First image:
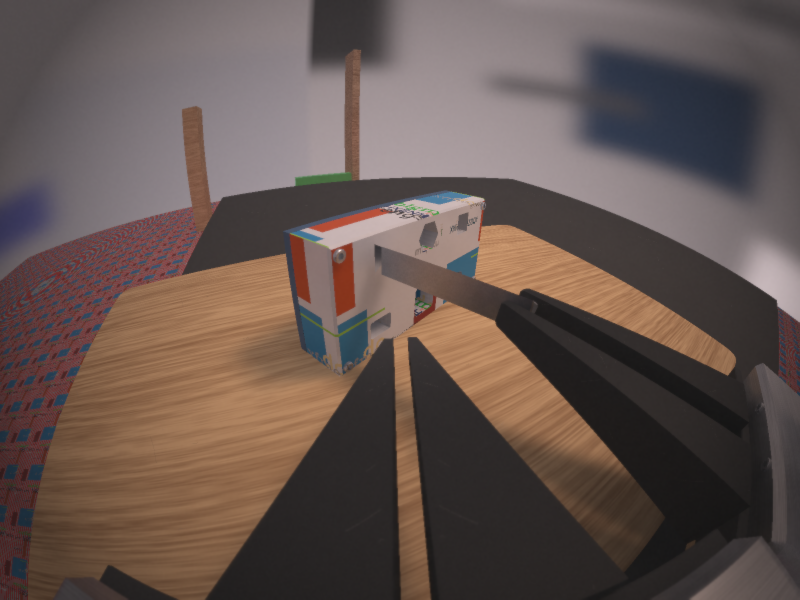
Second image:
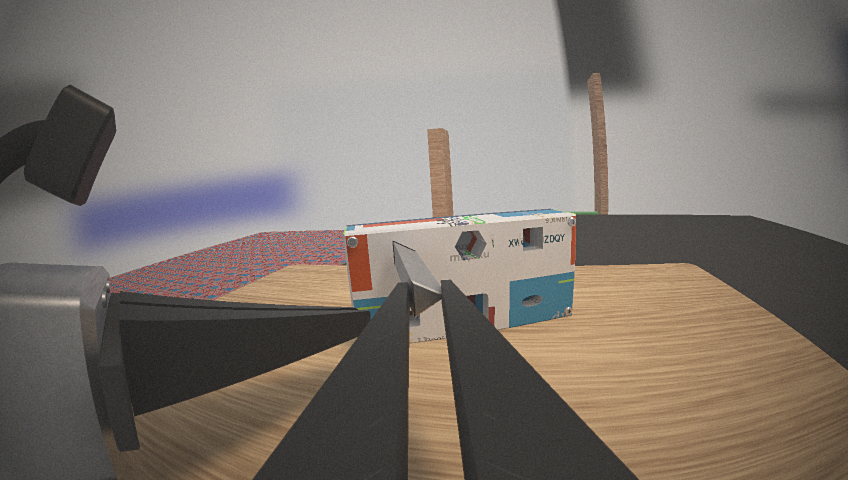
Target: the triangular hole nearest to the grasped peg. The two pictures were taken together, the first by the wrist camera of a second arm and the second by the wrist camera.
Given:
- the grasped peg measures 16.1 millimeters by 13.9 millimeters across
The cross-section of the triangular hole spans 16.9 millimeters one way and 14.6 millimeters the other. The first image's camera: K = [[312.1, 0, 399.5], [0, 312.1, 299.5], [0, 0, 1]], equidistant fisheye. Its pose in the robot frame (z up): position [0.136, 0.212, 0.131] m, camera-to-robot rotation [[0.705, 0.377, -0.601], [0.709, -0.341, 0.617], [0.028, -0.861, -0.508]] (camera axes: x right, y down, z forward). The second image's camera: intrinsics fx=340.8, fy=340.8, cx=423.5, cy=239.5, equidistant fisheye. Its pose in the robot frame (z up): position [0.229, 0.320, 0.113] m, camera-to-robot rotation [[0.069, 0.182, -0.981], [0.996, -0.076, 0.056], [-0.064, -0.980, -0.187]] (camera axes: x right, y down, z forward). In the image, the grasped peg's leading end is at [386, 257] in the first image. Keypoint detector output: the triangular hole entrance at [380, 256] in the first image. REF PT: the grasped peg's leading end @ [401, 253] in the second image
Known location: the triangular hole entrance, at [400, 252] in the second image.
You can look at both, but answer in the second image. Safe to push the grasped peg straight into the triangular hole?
Yes. It's lined up and straight, so push it straight in.
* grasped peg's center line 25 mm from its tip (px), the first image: [424, 271]
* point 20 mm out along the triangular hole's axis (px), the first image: [409, 266]
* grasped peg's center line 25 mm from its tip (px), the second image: [406, 263]
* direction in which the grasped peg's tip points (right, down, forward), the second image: [-0.17, -0.18, 0.97]
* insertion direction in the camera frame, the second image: [-0.17, -0.17, 0.97]
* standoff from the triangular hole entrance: 4 mm
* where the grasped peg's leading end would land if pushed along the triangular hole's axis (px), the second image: [401, 252]
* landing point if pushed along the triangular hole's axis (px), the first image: [381, 256]
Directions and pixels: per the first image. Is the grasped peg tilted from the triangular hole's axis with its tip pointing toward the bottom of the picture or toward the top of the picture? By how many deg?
0.1° up
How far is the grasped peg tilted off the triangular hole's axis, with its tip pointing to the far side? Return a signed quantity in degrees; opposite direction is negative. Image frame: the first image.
-0.3
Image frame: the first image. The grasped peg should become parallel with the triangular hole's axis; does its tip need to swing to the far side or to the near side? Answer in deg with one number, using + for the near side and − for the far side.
-0.3
